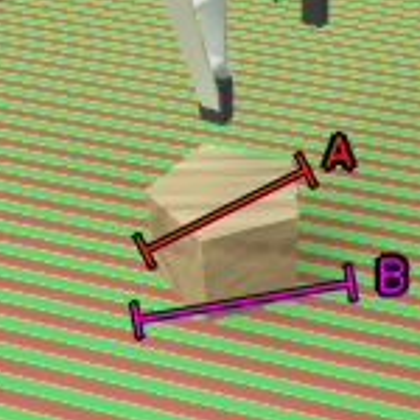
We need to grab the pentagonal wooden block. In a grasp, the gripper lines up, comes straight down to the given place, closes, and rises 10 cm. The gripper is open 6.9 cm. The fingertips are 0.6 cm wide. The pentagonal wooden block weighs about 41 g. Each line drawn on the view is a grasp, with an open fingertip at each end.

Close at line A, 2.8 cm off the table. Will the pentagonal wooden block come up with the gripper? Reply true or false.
true
